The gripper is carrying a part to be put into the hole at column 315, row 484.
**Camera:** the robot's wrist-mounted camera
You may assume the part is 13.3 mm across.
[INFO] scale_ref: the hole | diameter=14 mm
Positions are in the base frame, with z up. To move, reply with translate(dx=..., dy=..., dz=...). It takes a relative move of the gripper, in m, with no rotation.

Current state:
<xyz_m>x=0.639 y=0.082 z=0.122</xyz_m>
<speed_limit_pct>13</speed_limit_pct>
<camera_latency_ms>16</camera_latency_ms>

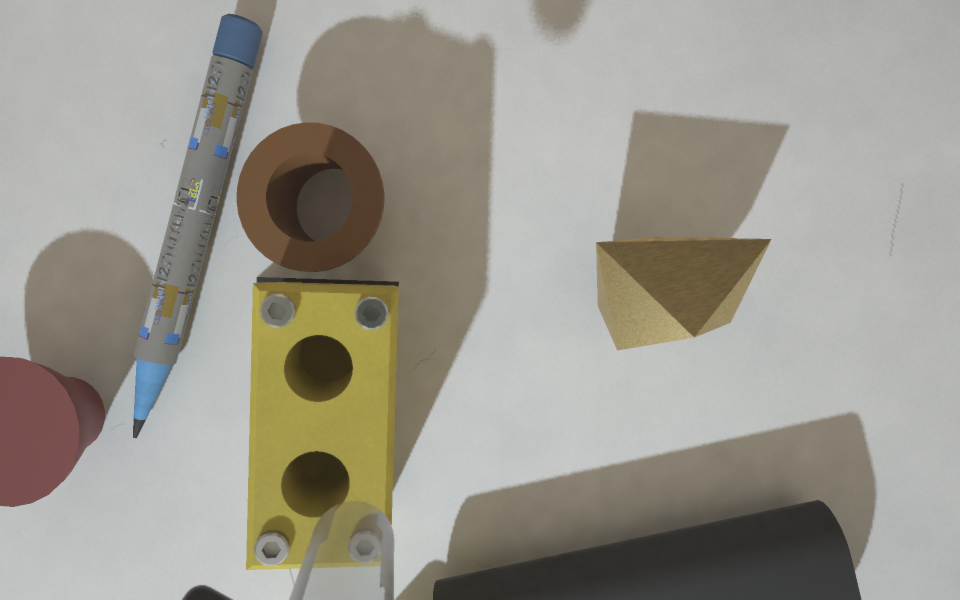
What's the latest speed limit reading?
13%
